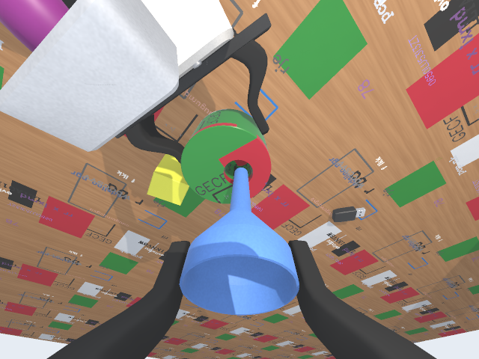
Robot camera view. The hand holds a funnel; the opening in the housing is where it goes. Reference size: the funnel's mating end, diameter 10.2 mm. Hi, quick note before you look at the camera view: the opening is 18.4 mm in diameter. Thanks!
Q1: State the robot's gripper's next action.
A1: It's lined up and straight, so slide it straight in.
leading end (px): [241, 173]
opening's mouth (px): [238, 173]
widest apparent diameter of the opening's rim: 30 px
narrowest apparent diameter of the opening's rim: 25 px
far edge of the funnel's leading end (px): [241, 178]
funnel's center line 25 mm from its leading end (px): [240, 199]
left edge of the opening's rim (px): [223, 172]
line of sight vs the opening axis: 32°
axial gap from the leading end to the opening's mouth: 2.0 mm
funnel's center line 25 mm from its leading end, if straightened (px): [241, 199]
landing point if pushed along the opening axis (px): [241, 171]
